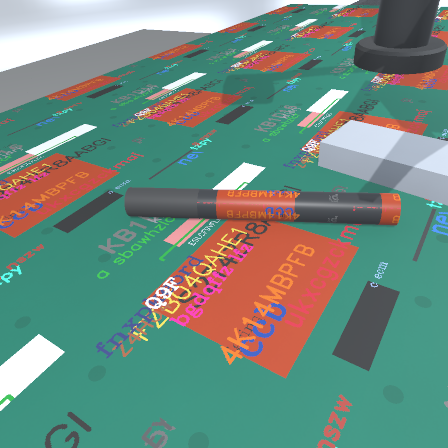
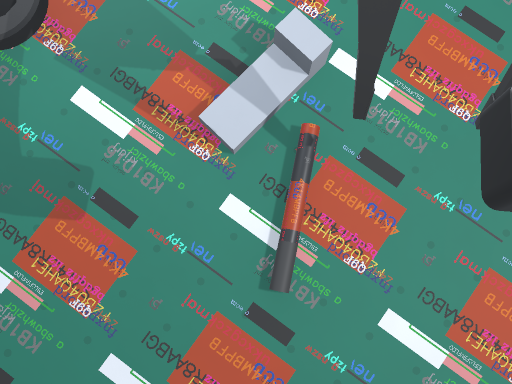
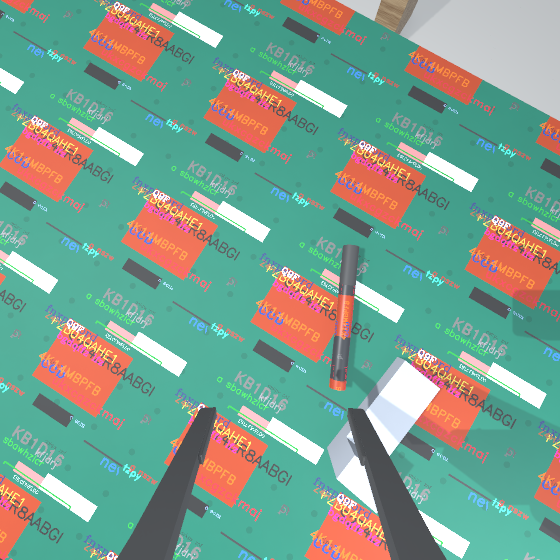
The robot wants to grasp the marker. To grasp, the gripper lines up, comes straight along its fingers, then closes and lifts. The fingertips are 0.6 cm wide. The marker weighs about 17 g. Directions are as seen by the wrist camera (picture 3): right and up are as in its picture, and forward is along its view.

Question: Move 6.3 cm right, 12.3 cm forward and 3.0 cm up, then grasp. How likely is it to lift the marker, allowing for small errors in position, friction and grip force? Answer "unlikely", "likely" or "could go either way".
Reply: could go either way
